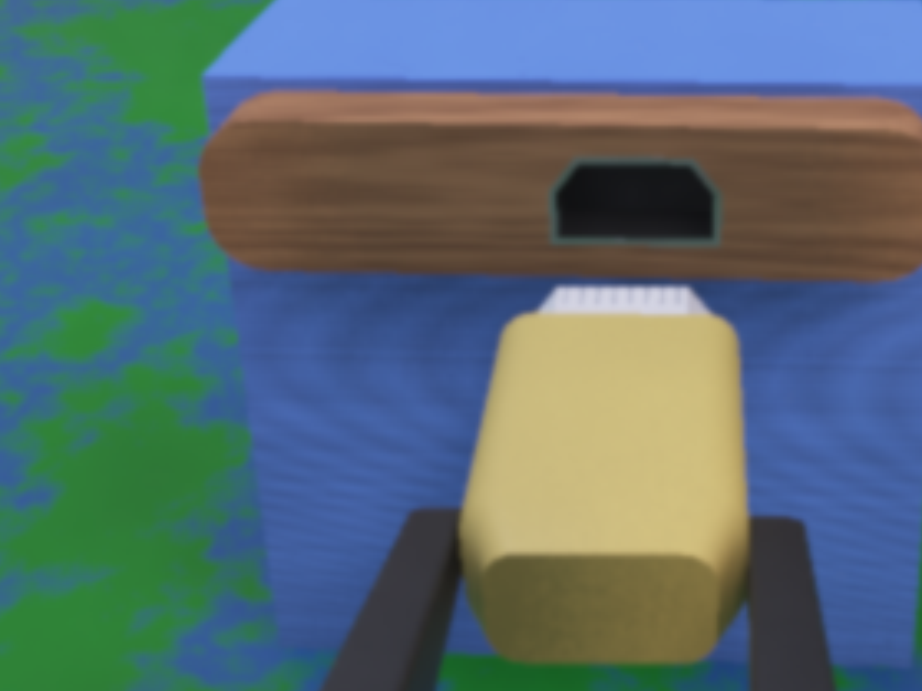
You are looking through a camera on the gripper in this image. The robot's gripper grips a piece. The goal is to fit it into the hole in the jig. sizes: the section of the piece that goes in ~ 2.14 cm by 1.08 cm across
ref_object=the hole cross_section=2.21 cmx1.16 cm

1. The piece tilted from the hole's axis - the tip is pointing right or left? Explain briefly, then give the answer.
Tip at (623, 326)
30 mm back along its center line: (610, 491)
If it were straight, that would be at (601, 485)
The difference has a component of 10.1 px right
At about 10.27 px/mm, that's 10.1 / 10.27 = 1.0 mm
Its rear end leans asin(1.0 / 30) = 2° that way, so its tip points left
Final answer: Left
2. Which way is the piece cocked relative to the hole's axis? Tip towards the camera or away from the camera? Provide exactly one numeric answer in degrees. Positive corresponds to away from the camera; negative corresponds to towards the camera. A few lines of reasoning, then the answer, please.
If it were straight, the piece would be seen about 31° from end-on
It's seen about 32° from end-on
Its rear end leans 32 - 31 = 1° away from the camera, so its tip points towards the camera
Final answer: -1
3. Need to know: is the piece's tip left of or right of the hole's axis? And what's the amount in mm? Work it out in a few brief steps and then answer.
Tip at (623, 326), hole at (634, 201)
Gap along the axis ≈ 34.1 mm
Pushed straight in, it lands at (642, 199)
Its miss has a component of 6.8 px right
Scale that way ≈ 7.21 px/mm
Offset = 6.8 / 7.21 = 0.9 mm
Final answer: 0.9 mm right
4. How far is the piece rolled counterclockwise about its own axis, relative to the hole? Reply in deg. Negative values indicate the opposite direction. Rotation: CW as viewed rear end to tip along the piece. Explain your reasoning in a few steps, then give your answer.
Across its tip, its midline runs from (532, 326) to (715, 326)
Matched to the hole, that would run from (532, 326) to (715, 326)
So it's rolled about 0°
Final answer: 0
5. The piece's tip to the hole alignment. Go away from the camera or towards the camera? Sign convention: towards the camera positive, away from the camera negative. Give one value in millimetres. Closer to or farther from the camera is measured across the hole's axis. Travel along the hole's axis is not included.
-0.5
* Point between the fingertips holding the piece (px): (607, 527)
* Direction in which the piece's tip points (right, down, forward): [0.02, -0.40, 0.92]
